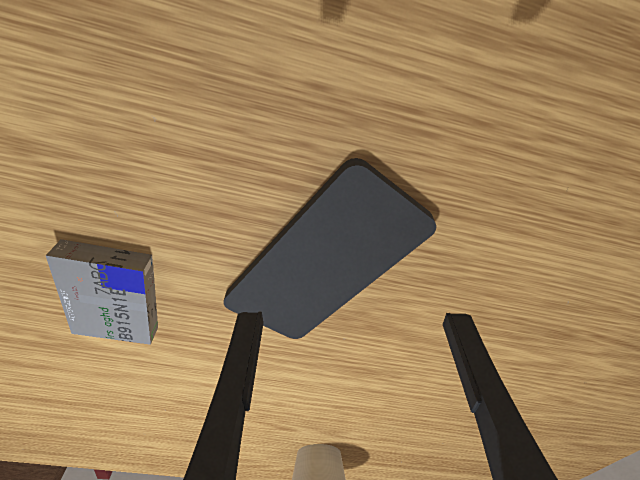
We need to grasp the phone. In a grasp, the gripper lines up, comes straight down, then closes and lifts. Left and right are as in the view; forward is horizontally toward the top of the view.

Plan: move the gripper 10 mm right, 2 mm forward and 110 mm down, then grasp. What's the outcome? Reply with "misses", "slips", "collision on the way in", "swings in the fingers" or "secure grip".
slips
